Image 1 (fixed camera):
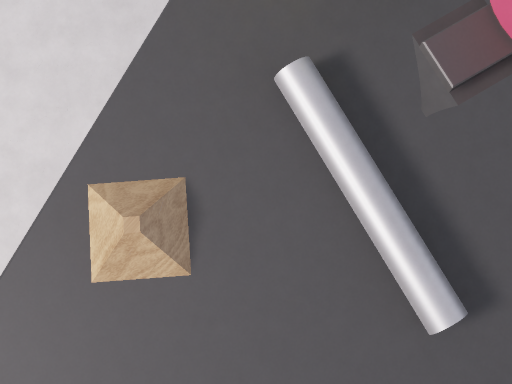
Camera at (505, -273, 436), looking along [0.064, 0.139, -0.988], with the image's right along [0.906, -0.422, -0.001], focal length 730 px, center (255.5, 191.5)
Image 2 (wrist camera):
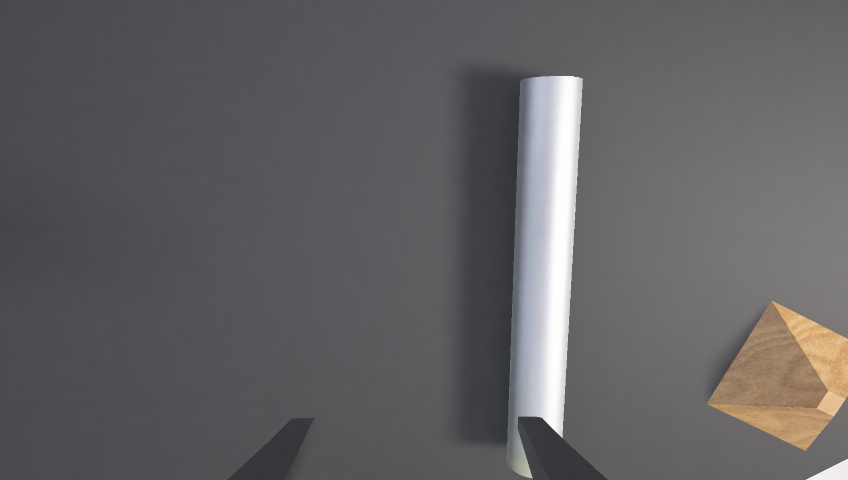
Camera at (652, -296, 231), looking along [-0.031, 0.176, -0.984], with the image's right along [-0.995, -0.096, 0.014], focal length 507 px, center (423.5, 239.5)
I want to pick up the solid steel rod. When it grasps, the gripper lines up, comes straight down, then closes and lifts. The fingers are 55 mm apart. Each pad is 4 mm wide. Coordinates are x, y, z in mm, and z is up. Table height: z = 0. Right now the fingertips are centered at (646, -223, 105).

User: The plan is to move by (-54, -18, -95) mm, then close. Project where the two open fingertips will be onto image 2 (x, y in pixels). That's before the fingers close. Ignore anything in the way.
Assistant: (479, 284) and (600, 284)

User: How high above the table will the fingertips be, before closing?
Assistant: 10 mm

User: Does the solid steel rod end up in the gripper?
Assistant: Yes.

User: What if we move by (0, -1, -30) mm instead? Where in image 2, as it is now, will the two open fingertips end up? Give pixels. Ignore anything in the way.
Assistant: (333, 370) and (500, 370)
